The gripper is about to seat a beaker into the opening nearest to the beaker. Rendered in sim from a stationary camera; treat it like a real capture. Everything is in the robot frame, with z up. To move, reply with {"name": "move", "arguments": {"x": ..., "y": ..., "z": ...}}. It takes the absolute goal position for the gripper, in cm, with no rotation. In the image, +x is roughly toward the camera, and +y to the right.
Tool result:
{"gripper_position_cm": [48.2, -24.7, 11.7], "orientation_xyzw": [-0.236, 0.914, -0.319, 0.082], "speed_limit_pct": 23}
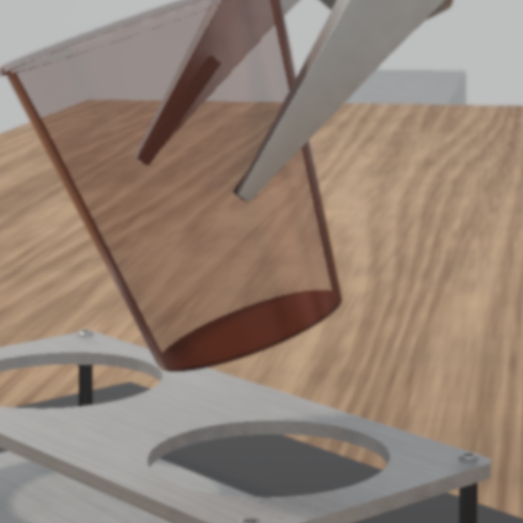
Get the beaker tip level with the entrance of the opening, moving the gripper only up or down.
{"name": "move", "arguments": {"x": 48.2, "y": -24.7, "z": 8.6}}
